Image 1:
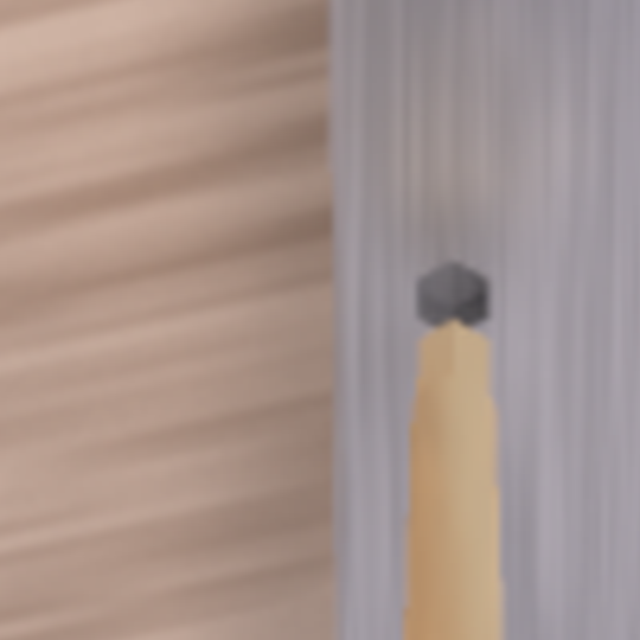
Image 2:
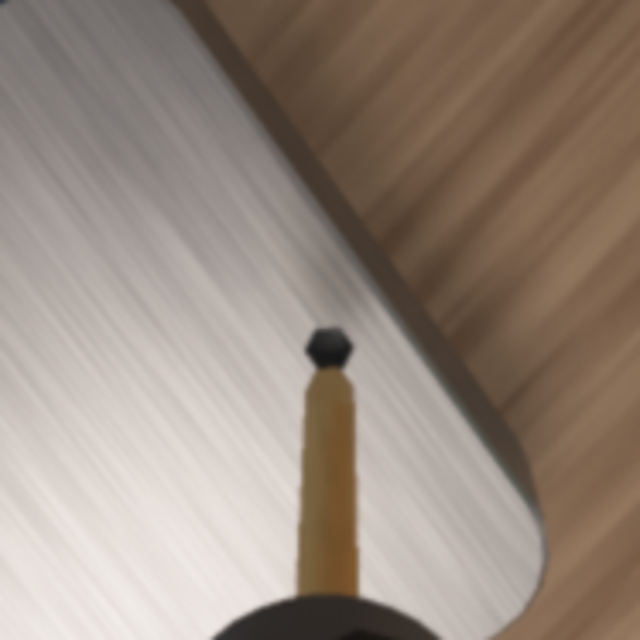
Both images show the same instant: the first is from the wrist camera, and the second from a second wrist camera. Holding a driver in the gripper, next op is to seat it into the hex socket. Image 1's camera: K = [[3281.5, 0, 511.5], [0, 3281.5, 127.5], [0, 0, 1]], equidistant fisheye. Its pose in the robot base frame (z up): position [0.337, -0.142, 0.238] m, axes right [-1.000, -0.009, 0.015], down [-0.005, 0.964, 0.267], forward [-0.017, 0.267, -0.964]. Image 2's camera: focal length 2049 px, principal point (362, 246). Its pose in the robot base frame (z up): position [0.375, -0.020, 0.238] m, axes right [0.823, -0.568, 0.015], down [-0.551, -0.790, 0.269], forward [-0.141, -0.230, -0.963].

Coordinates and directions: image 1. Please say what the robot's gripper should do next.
It's lined up and straight, so slide it straight in.
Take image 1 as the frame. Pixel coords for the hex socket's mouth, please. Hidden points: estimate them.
(453, 298)
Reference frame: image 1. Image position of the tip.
(453, 356)
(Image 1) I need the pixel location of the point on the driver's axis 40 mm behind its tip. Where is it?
(453, 626)
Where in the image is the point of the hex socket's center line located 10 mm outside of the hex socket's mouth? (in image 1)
(452, 350)
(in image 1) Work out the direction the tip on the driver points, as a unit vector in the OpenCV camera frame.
[-0.02, -0.27, 0.96]
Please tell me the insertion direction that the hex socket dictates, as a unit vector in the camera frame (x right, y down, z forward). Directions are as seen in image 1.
[-0.01, -0.27, 0.96]
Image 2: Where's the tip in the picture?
(329, 388)
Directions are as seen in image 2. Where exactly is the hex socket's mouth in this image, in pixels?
(329, 349)
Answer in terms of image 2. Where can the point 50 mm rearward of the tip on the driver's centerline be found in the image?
(327, 613)
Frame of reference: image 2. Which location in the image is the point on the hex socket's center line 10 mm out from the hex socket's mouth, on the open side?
(329, 381)
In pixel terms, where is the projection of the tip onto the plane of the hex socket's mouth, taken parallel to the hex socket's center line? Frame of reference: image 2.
(329, 350)
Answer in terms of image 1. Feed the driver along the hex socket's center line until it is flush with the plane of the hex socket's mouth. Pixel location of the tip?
(453, 296)
